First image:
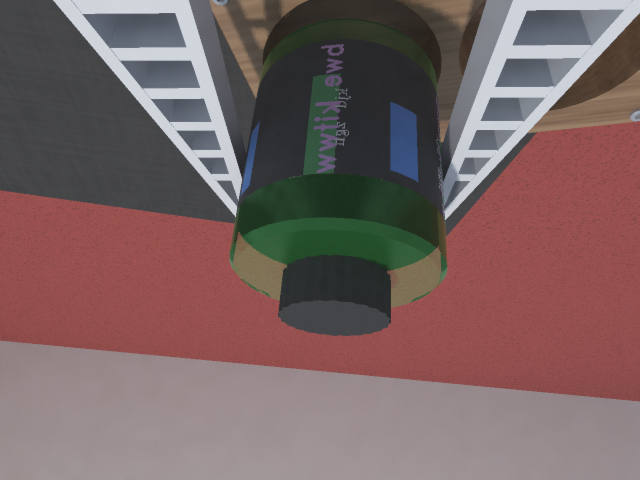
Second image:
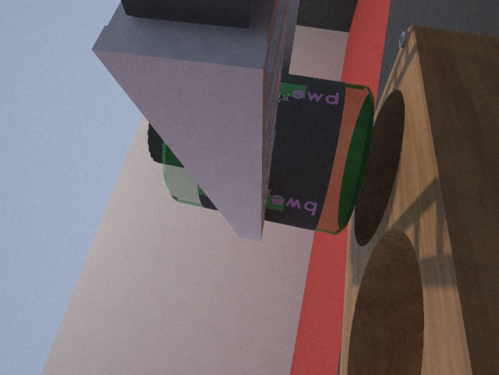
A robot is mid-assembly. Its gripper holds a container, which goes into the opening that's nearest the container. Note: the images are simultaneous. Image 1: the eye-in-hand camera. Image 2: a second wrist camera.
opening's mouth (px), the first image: [350, 73]
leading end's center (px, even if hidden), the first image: [347, 90]
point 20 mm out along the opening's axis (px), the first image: [348, 116]
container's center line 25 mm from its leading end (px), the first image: [343, 148]
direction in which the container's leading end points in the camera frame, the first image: [0.07, -0.89, 0.46]
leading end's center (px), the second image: [353, 163]
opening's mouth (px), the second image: [375, 169]
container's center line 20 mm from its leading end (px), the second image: [304, 154]
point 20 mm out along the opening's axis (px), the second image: [325, 160]
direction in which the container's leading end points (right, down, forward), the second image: [0.97, 0.19, -0.13]
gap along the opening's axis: 9 mm
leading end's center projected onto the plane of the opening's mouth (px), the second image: [375, 167]
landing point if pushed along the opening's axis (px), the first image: [348, 72]
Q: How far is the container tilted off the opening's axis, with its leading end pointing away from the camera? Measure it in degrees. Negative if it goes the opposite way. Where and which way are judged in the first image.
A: -1
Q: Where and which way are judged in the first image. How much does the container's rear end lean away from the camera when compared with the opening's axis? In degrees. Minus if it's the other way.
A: 1
